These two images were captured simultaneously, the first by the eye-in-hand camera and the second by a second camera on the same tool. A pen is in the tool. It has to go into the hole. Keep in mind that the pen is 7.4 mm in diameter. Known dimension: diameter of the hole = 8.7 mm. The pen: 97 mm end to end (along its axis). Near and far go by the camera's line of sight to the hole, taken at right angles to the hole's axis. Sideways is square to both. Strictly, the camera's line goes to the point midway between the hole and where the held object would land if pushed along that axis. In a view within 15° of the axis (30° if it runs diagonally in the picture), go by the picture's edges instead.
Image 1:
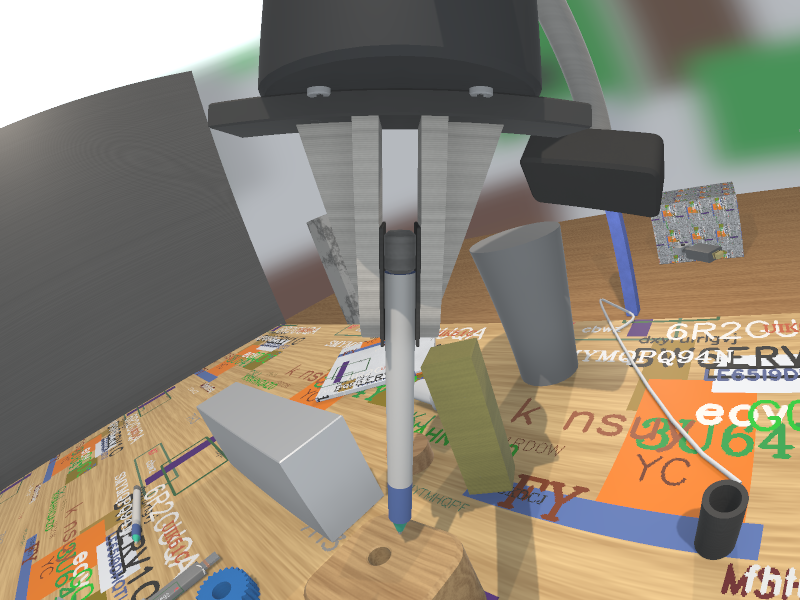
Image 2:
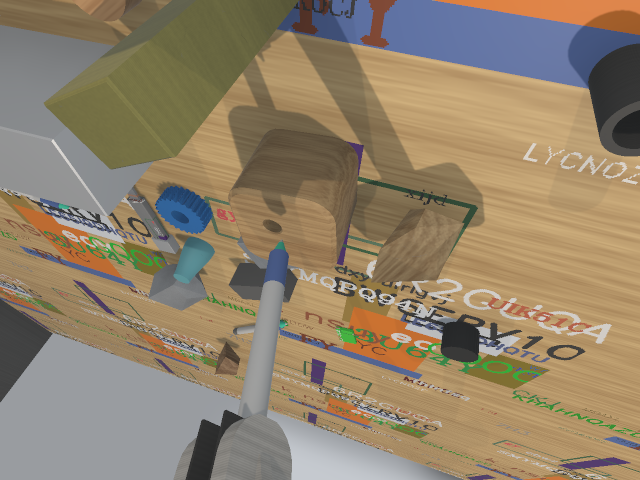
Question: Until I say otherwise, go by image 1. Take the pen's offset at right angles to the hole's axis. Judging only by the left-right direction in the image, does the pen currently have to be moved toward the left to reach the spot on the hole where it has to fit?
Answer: Yes

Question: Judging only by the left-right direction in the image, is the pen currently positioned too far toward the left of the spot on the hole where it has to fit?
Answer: No

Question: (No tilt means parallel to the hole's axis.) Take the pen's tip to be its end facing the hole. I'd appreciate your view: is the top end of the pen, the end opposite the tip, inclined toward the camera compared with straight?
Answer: Yes

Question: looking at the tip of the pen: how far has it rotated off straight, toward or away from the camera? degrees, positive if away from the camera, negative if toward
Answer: +9°

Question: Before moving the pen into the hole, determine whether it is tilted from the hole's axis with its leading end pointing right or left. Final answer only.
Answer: left

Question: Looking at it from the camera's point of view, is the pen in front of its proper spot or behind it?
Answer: front

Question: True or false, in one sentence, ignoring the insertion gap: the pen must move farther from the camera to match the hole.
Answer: True, it must move farther from the camera.
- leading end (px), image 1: (400, 533)
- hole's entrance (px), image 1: (378, 555)
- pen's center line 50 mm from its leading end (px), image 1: (400, 410)
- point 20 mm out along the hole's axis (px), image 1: (355, 520)
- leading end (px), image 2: (281, 239)
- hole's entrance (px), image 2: (271, 227)
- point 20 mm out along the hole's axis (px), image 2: (253, 265)
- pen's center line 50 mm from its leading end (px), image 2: (262, 354)
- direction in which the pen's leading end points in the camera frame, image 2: [0.04, -0.64, 0.77]
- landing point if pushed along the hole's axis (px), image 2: (290, 221)
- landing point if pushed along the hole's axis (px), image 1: (409, 550)
